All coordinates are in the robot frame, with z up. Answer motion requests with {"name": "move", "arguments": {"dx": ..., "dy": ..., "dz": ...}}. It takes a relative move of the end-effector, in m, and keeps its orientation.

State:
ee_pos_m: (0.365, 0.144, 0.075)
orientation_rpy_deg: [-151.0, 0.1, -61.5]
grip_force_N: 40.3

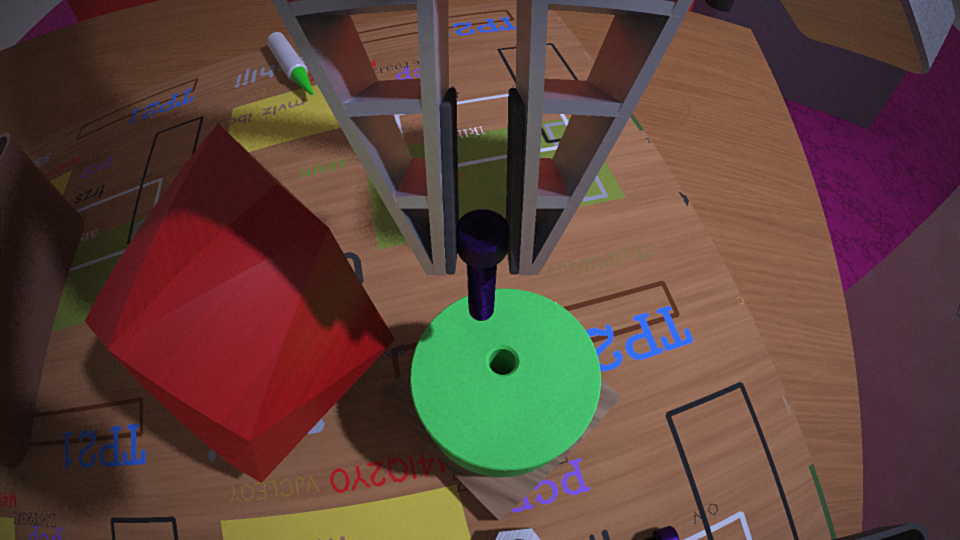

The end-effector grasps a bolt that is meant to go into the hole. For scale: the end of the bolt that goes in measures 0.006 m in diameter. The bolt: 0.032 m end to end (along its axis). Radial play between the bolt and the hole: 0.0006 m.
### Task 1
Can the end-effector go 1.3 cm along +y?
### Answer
{"name": "move", "arguments": {"dx": 0.000, "dy": 0.013, "dz": 0.000}}
